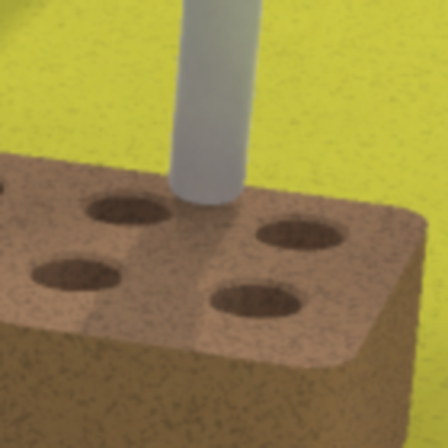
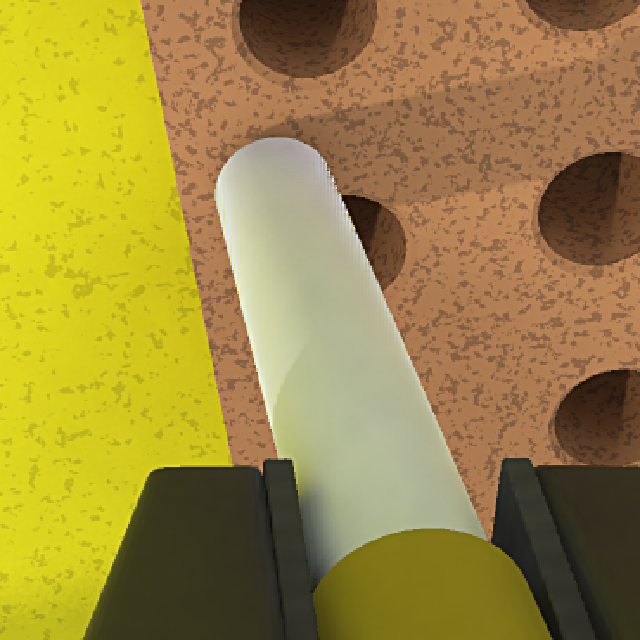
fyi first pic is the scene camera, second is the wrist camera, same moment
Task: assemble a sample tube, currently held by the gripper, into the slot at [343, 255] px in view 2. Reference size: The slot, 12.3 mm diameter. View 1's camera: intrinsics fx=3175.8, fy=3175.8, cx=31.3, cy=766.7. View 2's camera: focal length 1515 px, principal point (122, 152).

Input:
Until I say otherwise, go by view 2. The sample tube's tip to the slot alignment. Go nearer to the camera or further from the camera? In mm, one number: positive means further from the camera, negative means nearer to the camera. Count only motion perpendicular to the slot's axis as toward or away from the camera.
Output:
9.9
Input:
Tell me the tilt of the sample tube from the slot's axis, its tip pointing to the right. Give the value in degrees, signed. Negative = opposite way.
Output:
-4
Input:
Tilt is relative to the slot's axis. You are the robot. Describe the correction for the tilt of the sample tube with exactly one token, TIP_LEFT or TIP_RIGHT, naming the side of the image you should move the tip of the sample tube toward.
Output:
TIP_RIGHT
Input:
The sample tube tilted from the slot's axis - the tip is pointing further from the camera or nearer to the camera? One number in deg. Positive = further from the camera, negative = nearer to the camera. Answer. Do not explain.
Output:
3
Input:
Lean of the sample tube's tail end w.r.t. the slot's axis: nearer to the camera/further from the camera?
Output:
Nearer
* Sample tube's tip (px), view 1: (205, 189)
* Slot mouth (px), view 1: (127, 207)
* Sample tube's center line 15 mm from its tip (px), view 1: (214, 89)
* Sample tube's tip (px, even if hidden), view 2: (272, 187)
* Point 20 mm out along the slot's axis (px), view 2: (373, 377)
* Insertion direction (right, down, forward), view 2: [0.01, -0.45, 0.89]
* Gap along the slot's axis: 2.0 mm
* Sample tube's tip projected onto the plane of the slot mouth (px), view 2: (271, 177)
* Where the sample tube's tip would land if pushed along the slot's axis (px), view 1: (204, 202)
